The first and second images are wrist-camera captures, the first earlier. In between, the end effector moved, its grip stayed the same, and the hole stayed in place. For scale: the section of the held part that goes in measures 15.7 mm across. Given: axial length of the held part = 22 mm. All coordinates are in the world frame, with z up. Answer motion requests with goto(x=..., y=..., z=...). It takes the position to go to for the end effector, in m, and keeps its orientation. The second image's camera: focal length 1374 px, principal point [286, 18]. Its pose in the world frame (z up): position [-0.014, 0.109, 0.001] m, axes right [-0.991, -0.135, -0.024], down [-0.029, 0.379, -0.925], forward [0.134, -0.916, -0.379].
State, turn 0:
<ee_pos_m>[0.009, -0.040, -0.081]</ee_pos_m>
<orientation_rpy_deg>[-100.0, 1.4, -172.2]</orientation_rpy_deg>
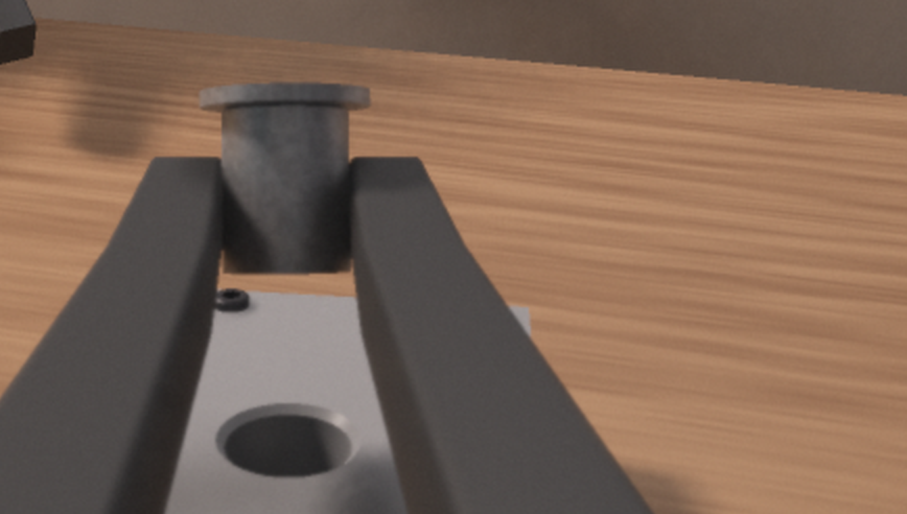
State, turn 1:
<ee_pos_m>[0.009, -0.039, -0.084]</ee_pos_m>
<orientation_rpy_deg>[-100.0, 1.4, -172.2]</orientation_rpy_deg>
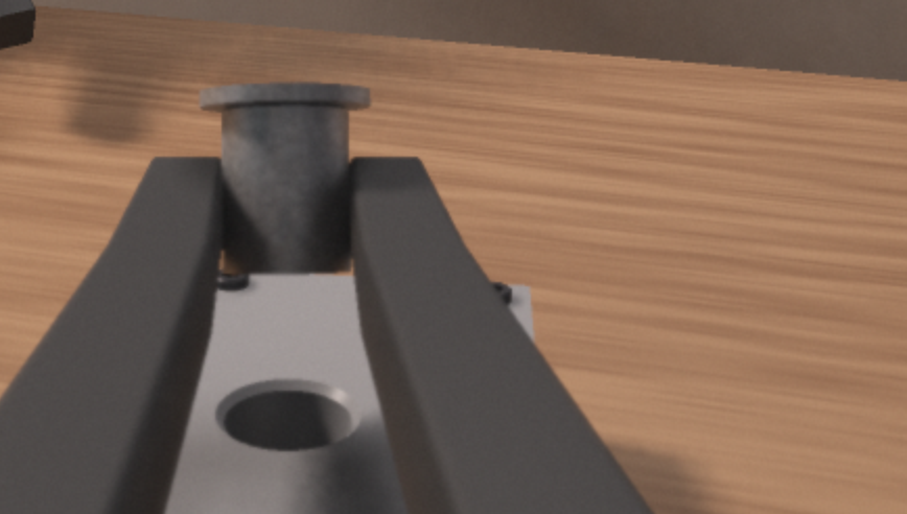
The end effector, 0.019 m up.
goto(x=0.009, y=-0.039, z=-0.065)
